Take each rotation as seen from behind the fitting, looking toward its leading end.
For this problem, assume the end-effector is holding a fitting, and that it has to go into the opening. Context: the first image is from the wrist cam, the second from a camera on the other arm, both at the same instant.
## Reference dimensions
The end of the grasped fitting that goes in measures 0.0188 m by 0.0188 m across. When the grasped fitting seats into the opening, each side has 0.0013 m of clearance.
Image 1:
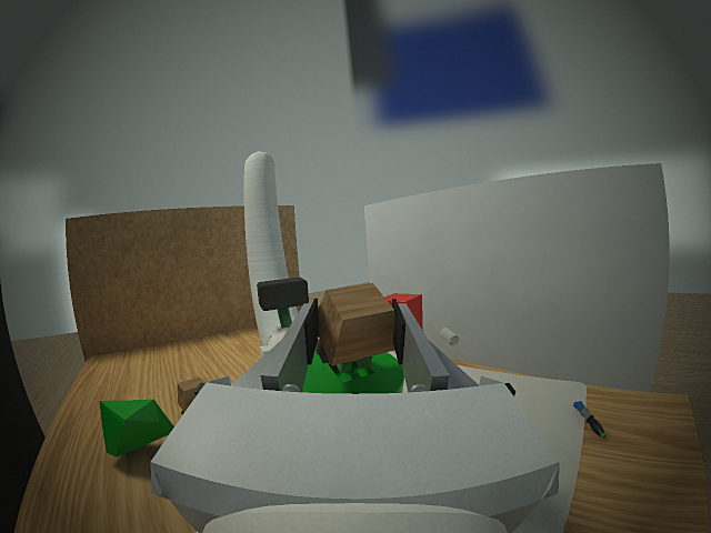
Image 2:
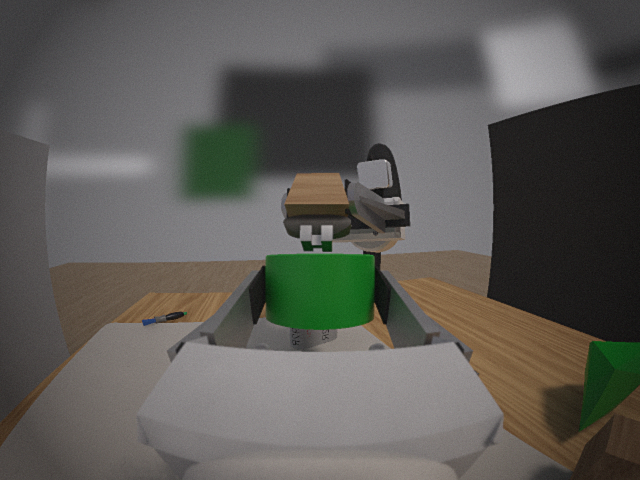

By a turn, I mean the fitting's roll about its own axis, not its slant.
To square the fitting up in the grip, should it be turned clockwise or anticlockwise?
Clockwise
